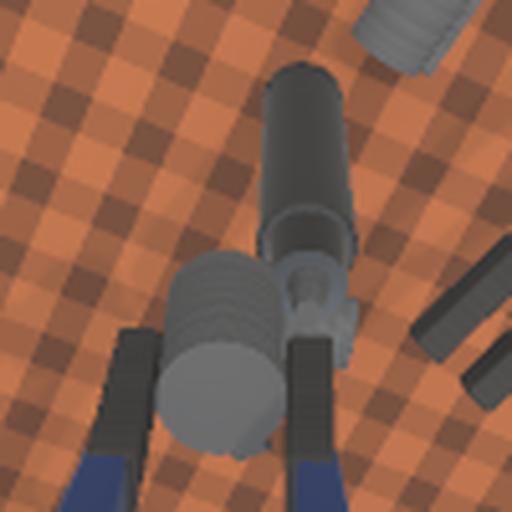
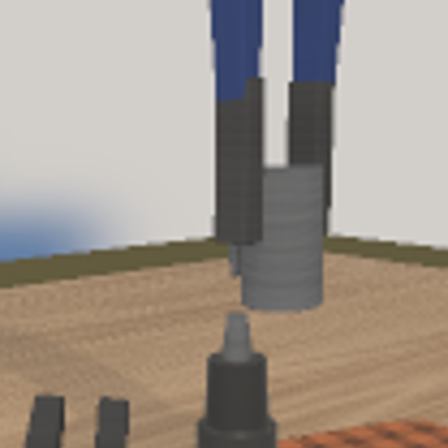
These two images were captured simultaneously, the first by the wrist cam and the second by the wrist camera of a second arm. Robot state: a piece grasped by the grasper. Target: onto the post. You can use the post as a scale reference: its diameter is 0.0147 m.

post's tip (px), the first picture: (309,312)
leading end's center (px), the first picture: (225,301)
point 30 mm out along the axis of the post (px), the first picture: (312,408)
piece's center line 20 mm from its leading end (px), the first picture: (222,362)
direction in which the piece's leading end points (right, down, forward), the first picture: [-0.07, -0.42, 0.90]
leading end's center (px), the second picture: (281,303)
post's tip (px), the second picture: (237,313)
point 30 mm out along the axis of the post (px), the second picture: (238,175)
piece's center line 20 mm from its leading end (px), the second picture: (281,216)
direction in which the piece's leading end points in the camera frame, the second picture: [0.03, 0.97, 0.26]
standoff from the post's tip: 0 mm
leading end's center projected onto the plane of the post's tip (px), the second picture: (281,305)
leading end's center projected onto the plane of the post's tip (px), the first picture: (225,300)
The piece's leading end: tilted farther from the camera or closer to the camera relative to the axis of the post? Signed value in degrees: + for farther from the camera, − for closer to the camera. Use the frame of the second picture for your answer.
1.2
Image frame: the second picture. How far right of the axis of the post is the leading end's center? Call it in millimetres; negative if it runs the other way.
10
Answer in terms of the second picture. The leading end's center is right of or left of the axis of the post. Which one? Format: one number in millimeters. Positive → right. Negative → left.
10
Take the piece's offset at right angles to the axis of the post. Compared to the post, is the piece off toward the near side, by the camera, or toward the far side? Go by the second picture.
Toward the far side, 10 mm.
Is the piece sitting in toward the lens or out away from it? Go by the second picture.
out
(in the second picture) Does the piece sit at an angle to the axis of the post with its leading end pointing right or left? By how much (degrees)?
0.9 deg right
